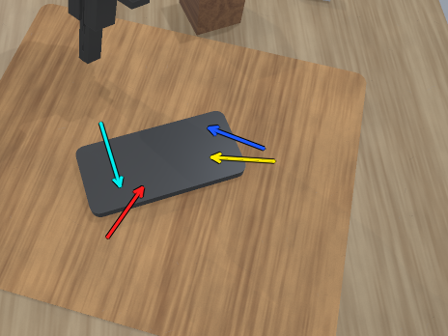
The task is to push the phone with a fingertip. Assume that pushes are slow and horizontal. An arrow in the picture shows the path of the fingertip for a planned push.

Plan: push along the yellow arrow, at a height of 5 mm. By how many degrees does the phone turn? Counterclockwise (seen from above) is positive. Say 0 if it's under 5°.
0
